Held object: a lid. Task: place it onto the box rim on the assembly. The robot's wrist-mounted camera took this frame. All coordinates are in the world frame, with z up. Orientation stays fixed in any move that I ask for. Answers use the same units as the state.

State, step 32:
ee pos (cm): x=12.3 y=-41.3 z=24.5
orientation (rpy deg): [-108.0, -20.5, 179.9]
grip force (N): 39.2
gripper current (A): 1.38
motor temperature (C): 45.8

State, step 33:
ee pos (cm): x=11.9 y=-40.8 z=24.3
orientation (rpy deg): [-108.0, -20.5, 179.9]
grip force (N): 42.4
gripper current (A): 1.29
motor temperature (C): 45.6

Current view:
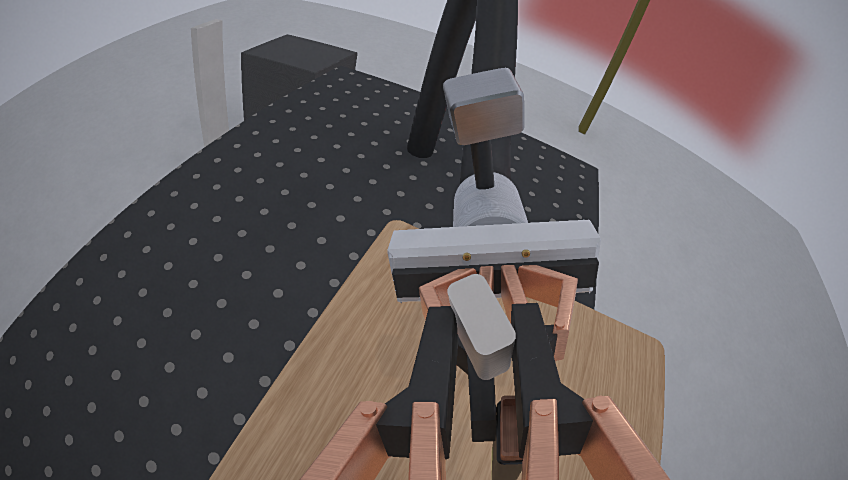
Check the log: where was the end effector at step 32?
x=12.3 y=-41.3 z=24.5
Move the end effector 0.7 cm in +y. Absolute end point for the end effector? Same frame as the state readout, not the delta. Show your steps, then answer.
Now at x=11.9 y=-40.8 z=24.3
Move by x=0.0 y=0.7 z=0.0
x: 11.9 + 0.0 = 11.9
y: -40.8 + 0.7 = -40.1
z: 24.3 + 0.0 = 24.3
Answer: x=11.9 y=-40.1 z=24.3
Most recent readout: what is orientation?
[-108.0, -20.5, 179.9]
